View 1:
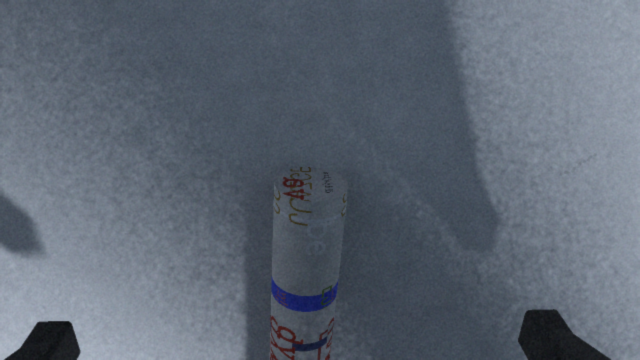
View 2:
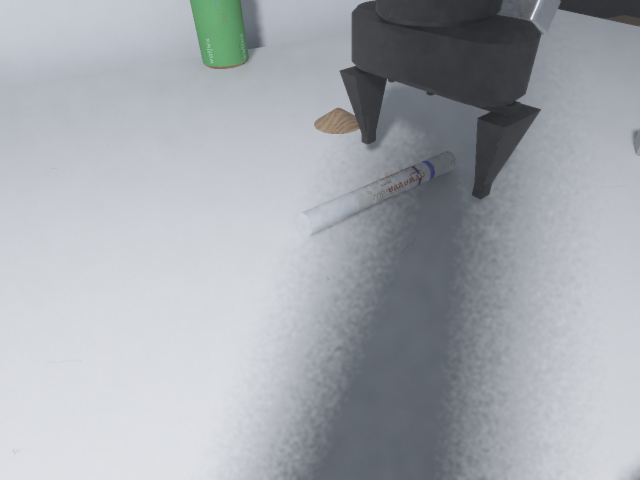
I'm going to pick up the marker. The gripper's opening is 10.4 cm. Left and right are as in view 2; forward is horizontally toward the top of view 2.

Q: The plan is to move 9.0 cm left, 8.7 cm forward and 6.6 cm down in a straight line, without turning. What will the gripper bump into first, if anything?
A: The table
